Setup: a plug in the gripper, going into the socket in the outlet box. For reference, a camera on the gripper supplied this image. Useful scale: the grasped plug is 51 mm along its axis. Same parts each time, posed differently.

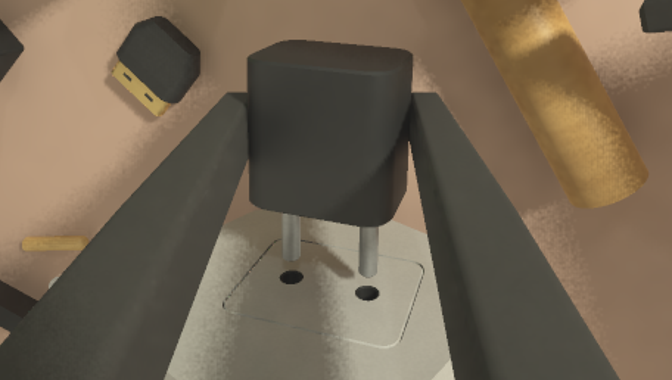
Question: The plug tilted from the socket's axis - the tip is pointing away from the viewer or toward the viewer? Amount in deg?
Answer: 0°

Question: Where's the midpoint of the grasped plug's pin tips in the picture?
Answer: x=328, y=265

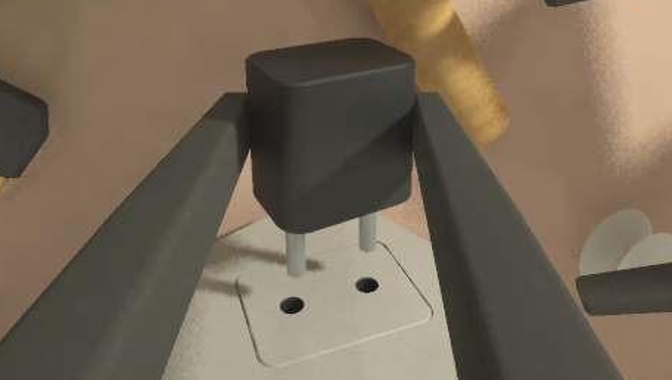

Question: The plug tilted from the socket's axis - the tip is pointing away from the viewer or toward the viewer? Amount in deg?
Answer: 0°

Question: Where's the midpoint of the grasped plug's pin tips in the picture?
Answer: x=333, y=260

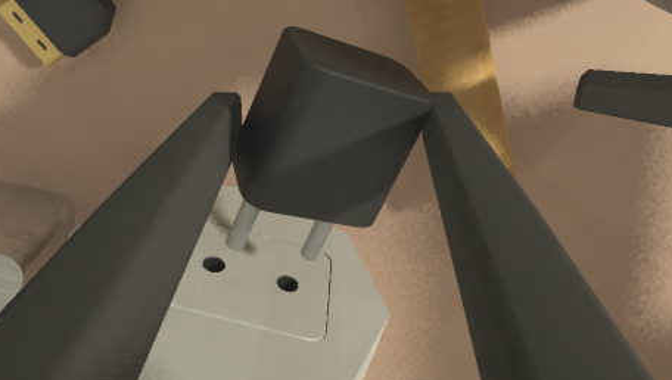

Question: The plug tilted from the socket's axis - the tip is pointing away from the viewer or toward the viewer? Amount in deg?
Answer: Toward, 2°

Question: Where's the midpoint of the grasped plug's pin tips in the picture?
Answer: x=271, y=251

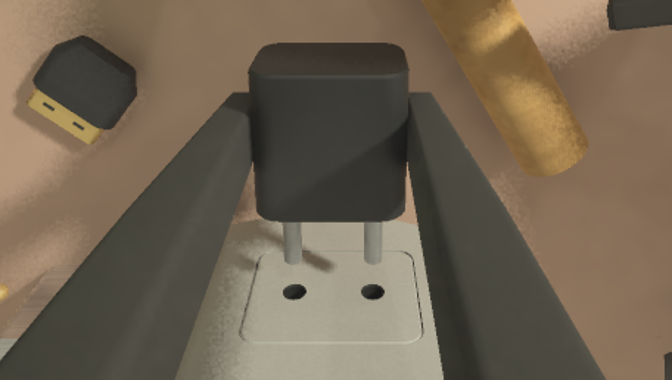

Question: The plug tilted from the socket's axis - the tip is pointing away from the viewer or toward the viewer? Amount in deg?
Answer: 0°

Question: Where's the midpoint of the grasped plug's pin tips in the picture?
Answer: x=333, y=260

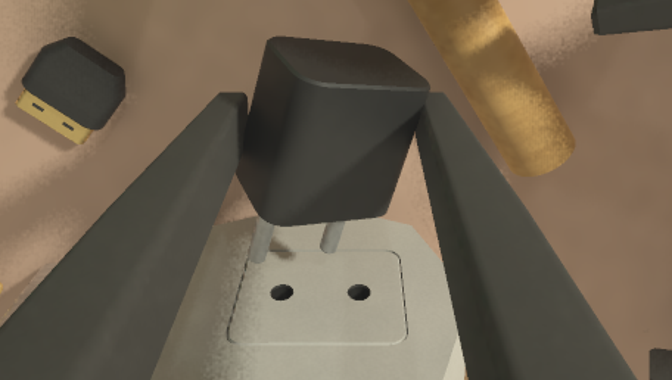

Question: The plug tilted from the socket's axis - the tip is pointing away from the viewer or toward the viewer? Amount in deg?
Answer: Away, 2°

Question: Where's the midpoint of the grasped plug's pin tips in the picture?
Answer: x=293, y=253

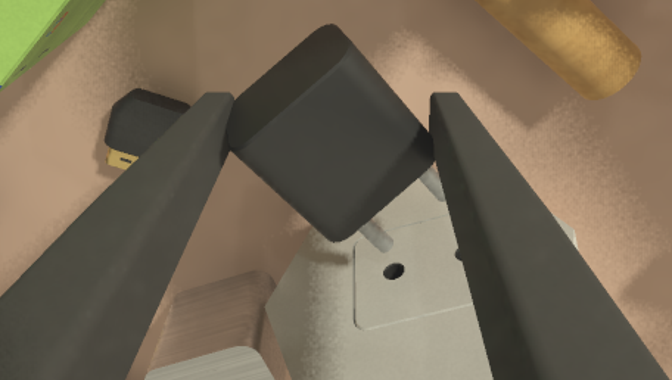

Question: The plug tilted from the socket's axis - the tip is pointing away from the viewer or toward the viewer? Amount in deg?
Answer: Away, 4°

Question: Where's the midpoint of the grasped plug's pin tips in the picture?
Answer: x=416, y=220

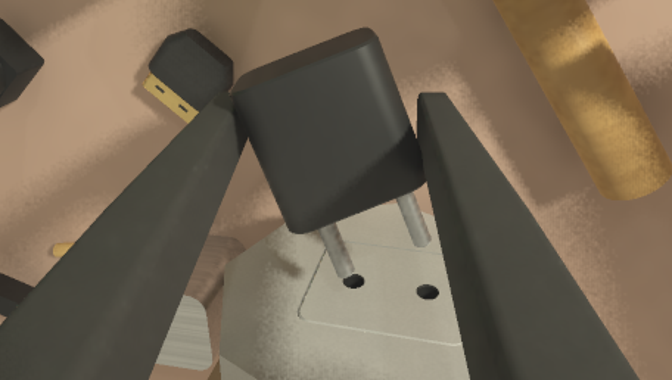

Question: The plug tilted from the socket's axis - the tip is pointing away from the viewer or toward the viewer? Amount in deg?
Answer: Toward, 5°

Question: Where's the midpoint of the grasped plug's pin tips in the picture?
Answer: x=385, y=258

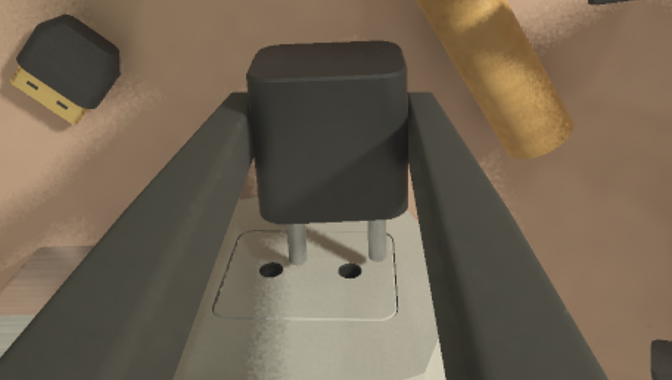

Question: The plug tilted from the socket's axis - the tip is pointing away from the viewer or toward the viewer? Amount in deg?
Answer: Away, 1°

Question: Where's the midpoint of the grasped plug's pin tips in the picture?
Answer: x=338, y=259
